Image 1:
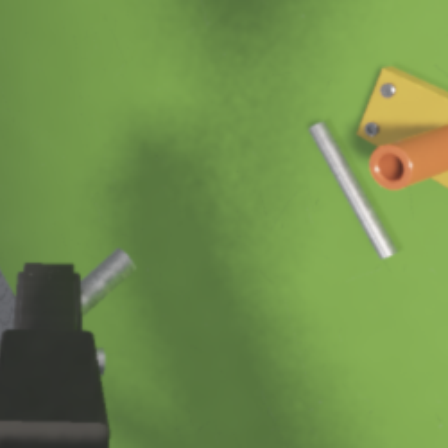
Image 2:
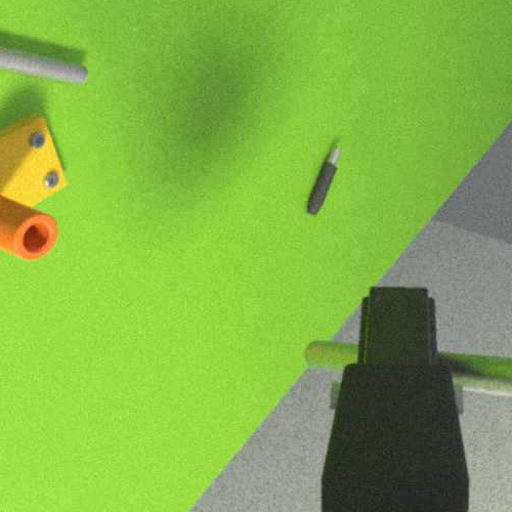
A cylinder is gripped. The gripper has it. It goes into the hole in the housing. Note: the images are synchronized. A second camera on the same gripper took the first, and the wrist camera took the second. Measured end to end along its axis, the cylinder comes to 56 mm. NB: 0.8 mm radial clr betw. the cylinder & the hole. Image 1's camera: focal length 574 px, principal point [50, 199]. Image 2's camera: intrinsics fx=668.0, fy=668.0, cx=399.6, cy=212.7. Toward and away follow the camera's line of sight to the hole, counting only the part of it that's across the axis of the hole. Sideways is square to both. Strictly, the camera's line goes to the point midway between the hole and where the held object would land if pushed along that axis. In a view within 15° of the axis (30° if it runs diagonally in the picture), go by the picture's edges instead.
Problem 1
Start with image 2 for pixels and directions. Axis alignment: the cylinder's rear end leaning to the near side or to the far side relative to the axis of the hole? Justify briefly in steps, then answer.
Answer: If it were straight, the cylinder would be seen about 67° from end-on
It's seen about 41° from end-on
Its rear end leans 67 - 41 = 26° to the near side, so its tip points to the far side
Answer: near side

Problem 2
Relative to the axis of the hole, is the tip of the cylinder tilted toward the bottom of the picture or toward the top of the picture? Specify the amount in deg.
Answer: 11° down
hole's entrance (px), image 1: [389, 167]
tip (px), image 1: [127, 258]
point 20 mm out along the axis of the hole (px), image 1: [340, 184]
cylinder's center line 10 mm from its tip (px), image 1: [96, 285]
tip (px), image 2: [315, 354]
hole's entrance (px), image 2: [37, 237]
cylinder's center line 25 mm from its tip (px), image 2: [396, 363]
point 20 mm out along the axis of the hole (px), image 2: [90, 260]
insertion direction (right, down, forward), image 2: [-0.89, -0.29, 0.36]
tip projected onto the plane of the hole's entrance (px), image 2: [39, 235]
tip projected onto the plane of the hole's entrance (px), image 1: [387, 167]

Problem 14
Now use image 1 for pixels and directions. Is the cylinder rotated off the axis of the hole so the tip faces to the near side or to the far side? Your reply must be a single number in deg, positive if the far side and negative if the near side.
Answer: -18

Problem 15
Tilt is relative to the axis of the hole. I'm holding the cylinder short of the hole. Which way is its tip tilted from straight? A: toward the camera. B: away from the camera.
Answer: A
